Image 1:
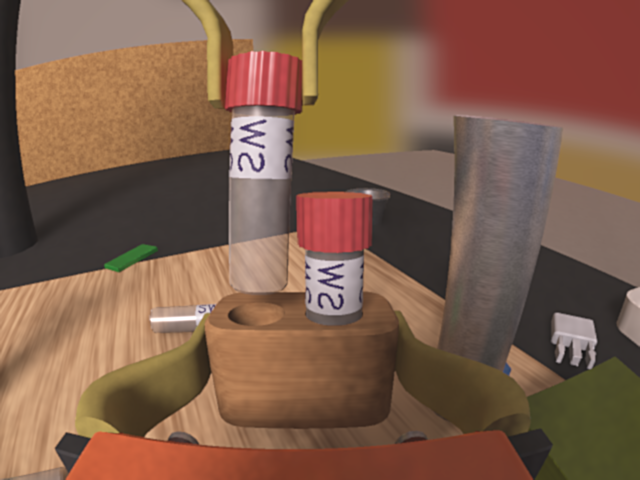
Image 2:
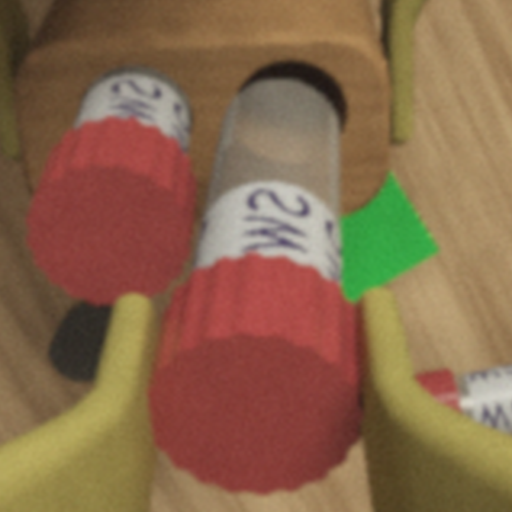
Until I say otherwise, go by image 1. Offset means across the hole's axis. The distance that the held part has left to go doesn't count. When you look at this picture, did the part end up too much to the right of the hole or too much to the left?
right

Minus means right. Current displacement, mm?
-1.2 mm

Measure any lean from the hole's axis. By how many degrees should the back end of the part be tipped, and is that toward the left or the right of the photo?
3°, toward the left.

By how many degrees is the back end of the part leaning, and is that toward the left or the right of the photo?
3°, toward the right.

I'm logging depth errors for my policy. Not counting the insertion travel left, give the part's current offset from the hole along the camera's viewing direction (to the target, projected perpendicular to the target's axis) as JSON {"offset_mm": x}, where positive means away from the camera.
{"offset_mm": -1.9}

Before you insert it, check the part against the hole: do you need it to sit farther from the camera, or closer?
Farther

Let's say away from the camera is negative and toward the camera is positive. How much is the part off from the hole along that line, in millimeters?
+1.9 mm
